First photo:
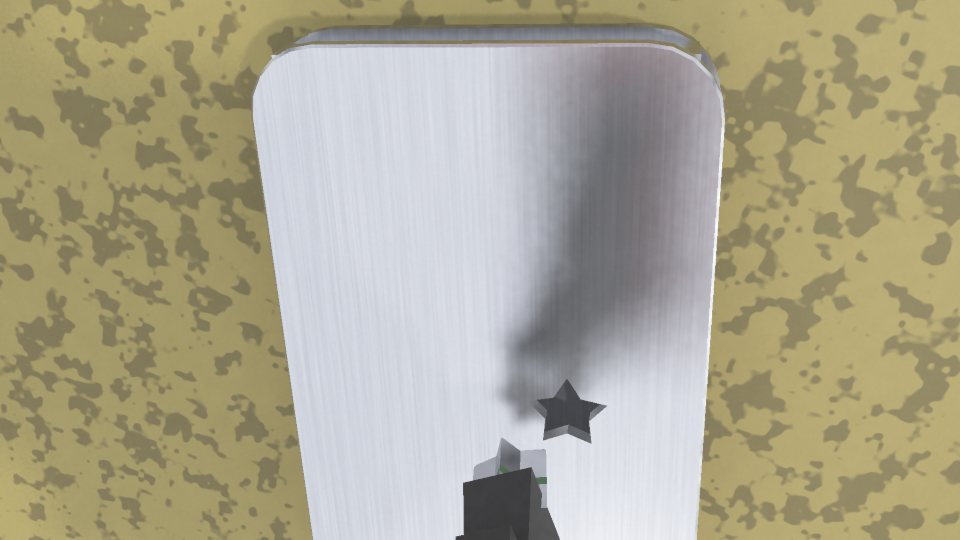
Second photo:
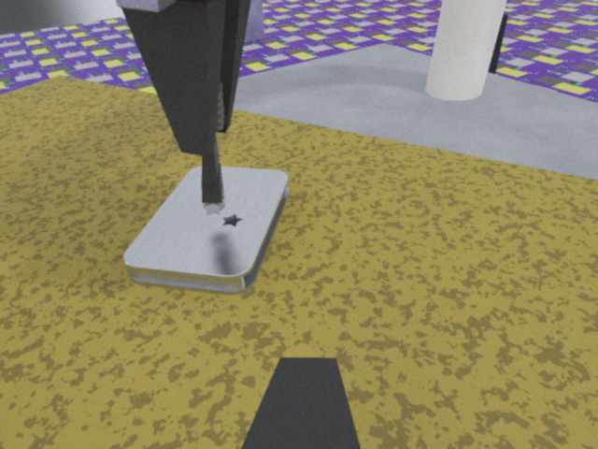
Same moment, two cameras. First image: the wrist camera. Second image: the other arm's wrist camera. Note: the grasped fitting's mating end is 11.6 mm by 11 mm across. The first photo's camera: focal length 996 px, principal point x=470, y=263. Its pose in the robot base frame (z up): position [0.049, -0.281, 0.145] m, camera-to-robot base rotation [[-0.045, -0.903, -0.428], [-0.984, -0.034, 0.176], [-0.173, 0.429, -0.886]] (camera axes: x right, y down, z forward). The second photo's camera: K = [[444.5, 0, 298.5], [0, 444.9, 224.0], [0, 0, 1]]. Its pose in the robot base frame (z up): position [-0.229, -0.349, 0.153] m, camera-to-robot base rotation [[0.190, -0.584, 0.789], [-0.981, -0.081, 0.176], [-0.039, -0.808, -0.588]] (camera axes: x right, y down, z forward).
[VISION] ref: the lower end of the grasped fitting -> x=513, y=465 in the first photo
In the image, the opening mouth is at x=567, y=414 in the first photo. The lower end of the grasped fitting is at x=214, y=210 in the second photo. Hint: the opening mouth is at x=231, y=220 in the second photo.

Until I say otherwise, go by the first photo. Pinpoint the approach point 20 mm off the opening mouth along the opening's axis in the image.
x=554, y=494
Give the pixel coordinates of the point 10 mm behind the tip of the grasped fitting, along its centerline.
x=512, y=510
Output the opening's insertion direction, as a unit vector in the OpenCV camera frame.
[0.17, -0.43, 0.89]
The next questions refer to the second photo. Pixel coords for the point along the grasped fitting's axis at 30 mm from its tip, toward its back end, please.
x=210, y=162
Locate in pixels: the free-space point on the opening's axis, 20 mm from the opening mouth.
x=226, y=189
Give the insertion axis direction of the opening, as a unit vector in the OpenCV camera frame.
[0.04, 0.81, 0.59]
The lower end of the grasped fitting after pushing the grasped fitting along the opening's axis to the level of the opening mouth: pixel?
x=216, y=223
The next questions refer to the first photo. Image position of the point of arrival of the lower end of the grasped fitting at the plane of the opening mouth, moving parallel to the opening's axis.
x=521, y=432
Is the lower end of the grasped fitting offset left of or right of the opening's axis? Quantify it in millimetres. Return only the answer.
left, 6.7 mm
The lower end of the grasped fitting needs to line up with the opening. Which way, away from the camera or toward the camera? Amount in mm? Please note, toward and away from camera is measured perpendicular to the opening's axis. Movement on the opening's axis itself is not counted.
toward, 5.1 mm
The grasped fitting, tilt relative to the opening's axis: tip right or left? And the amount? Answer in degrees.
left, 7°
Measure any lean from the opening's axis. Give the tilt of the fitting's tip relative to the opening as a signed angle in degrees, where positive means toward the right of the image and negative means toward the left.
-7°
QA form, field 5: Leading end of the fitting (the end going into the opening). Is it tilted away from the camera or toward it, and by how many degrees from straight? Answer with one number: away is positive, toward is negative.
-2°
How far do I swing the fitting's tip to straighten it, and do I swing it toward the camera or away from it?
2°, away from the camera
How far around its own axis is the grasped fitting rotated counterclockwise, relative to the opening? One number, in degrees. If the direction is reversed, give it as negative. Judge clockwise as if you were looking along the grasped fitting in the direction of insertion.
16
